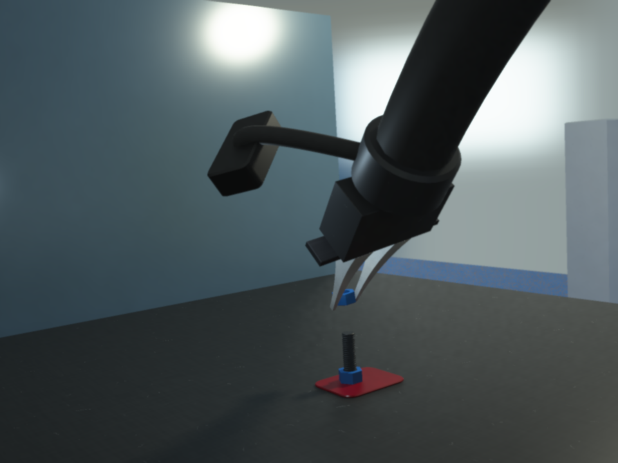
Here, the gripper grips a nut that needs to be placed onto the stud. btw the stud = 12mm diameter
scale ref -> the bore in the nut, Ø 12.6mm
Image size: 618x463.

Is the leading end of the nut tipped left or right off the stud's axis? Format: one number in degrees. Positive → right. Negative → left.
5
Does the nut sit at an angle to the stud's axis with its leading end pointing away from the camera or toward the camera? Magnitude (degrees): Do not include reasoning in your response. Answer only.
3° away
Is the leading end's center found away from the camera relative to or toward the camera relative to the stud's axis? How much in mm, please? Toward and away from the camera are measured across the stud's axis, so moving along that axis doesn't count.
Unclear from this view: somewhere between 15.0 mm away and 30.0 mm away. I'd look again from closer, or from another side.
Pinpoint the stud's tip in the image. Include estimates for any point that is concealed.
(348, 332)
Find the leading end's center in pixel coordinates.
(344, 302)
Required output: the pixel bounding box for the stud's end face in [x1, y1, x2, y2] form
[341, 330, 354, 334]
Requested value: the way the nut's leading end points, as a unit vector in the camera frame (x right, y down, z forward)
[0.15, 0.98, 0.14]
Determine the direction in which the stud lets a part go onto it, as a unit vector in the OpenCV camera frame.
[0.06, 0.99, 0.10]
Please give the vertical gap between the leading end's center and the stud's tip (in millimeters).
22.2
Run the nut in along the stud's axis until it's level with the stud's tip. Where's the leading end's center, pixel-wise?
(345, 326)
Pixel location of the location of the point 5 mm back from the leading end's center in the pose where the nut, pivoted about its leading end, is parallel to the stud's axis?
(344, 297)
